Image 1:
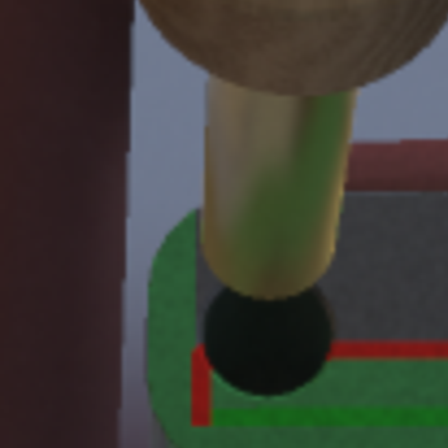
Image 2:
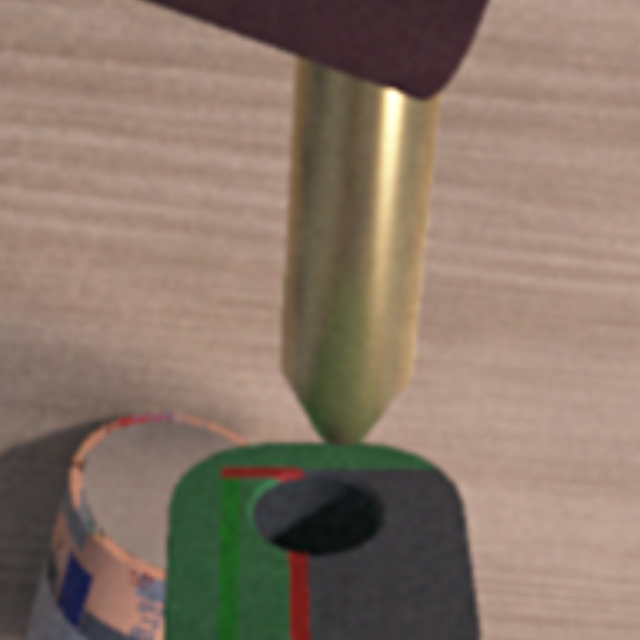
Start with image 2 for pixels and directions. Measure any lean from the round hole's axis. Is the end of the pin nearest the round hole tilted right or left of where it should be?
left

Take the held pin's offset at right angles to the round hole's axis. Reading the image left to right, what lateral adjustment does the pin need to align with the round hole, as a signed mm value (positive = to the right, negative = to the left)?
-1.9 mm

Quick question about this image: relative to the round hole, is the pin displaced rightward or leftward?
It's displaced rightward.

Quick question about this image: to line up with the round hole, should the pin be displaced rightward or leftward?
It should be displaced leftward.
